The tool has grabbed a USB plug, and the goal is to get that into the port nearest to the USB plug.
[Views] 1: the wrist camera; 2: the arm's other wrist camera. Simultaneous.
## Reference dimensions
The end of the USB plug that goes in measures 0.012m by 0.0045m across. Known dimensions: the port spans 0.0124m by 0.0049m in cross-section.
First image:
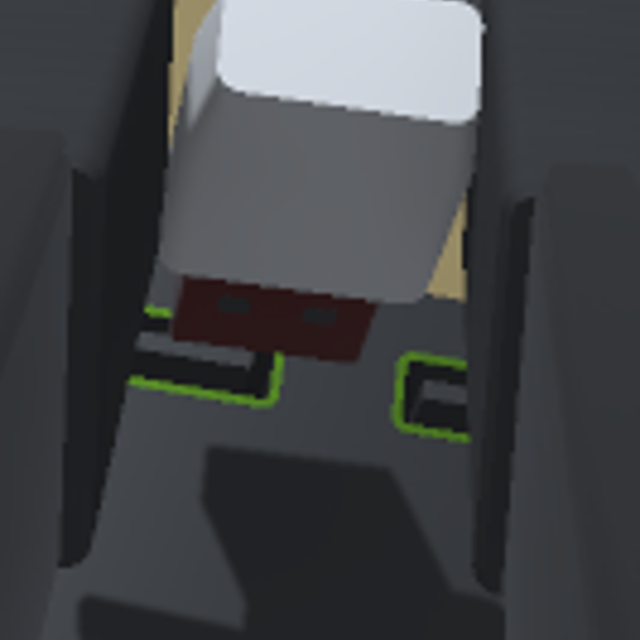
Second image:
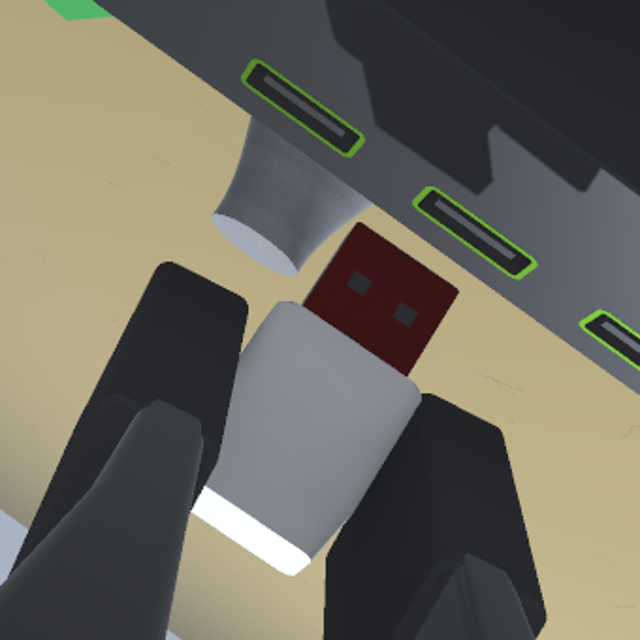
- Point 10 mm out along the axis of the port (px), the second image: (426, 309)
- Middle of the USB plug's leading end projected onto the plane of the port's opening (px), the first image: (247, 386)
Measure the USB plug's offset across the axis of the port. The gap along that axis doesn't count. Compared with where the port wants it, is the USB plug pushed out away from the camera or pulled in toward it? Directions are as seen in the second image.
Pulled in
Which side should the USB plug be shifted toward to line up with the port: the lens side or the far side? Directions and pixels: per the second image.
the far side
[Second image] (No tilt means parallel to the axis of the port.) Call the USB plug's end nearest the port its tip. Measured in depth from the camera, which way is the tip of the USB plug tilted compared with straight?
Away from the camera
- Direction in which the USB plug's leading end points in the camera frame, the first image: [-0.18, 0.55, 0.82]
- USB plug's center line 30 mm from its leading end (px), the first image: (345, 64)
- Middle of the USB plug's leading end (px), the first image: (265, 322)
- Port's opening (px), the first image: (179, 352)
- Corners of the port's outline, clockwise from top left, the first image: (91, 304), (277, 336), (269, 400), (80, 368)
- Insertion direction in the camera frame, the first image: [-0.18, 0.58, 0.80]
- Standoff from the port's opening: 8.2 mm
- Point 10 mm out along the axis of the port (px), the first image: (200, 272)
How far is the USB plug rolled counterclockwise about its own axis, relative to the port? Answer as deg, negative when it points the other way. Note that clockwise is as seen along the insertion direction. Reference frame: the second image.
3
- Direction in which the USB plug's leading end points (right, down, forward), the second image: [0.49, -0.78, 0.40]
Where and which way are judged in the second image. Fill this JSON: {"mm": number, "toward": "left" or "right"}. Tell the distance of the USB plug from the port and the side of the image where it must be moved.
{"mm": 4.4, "toward": "right"}
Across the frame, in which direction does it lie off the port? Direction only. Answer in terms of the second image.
left
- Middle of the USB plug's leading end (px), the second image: (403, 262)
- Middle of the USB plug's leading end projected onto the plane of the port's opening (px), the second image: (443, 200)
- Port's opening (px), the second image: (474, 233)
